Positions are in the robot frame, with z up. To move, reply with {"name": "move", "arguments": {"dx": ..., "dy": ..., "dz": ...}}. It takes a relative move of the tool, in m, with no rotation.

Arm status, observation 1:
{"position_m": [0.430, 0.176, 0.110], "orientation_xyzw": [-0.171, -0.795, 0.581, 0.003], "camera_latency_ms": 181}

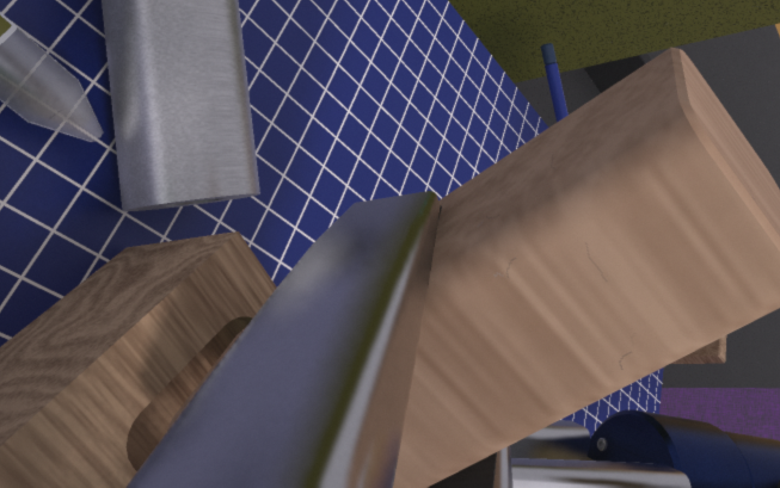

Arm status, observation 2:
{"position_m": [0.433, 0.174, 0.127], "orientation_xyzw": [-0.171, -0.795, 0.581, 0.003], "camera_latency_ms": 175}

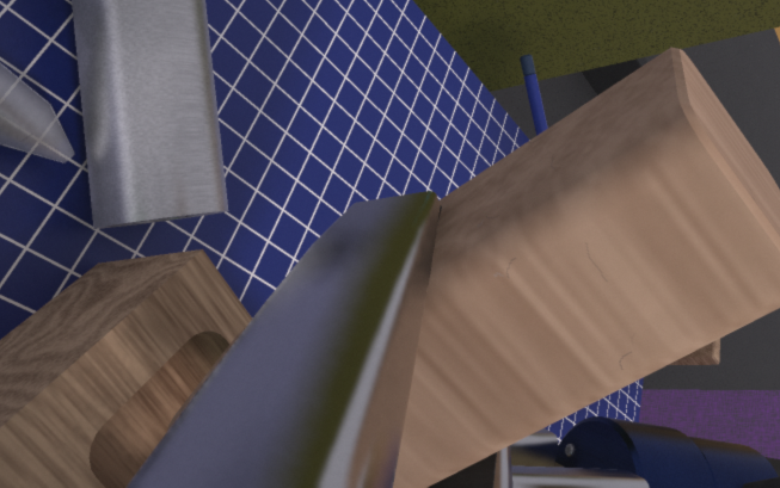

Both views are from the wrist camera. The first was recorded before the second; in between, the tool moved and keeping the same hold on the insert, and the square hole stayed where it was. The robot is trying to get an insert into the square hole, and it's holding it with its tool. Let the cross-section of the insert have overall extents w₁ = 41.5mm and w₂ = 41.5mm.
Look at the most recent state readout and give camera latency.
175 ms

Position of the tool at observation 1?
[0.430, 0.176, 0.110]
